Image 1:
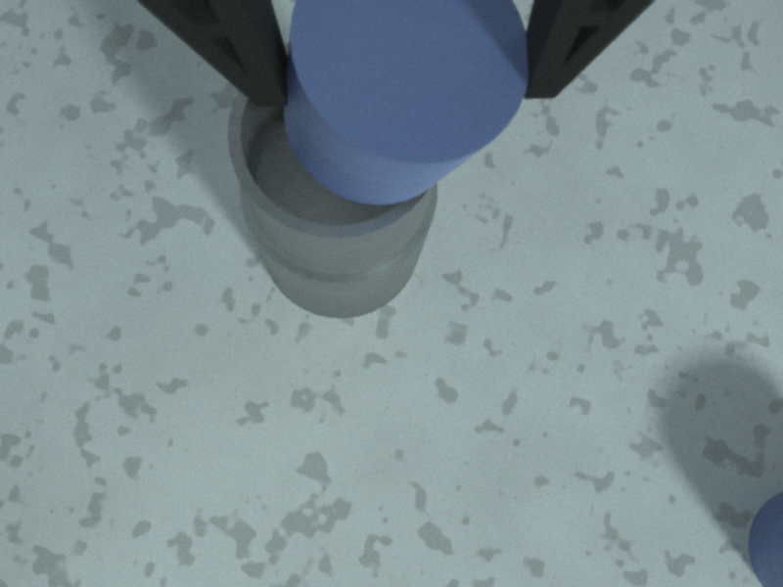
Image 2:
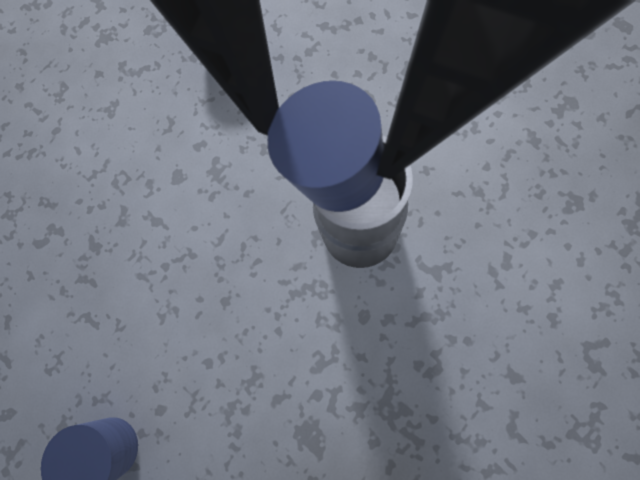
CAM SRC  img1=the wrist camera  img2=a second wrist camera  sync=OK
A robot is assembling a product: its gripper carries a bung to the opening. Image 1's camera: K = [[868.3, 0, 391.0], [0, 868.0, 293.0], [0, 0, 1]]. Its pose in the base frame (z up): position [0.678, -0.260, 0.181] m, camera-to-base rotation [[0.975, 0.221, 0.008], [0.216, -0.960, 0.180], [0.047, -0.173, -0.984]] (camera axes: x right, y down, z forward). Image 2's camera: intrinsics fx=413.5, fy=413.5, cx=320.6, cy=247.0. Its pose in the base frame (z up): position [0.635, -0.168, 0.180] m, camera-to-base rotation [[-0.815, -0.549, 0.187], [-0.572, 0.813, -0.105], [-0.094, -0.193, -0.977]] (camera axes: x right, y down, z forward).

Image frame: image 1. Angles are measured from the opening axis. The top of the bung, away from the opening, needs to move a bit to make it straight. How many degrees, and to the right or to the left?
10° to the left
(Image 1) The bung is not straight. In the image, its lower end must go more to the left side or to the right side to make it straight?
right
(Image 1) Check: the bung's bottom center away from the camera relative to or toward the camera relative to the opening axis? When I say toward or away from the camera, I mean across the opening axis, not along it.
away
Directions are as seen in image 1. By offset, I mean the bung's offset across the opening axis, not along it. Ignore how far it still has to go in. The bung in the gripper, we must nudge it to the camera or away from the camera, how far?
To the camera, 1.1 mm.
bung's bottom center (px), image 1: [373, 118]
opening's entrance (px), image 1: [336, 132]
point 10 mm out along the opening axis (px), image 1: [335, 110]
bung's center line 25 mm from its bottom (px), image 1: [411, 50]
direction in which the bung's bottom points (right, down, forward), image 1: [-0.22, 0.18, 0.96]
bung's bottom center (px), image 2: [342, 171]
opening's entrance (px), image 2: [359, 178]
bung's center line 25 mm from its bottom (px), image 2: [323, 134]
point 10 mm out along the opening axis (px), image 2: [359, 168]
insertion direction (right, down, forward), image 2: [0.09, 0.19, 0.98]
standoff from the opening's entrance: 4.1 mm
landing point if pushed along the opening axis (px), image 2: [342, 175]
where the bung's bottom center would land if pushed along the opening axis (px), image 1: [372, 127]
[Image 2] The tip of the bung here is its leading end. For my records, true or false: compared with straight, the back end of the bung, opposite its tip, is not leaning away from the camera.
False
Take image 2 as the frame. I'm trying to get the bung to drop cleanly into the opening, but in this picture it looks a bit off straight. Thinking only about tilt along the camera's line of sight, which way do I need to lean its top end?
Toward the camera
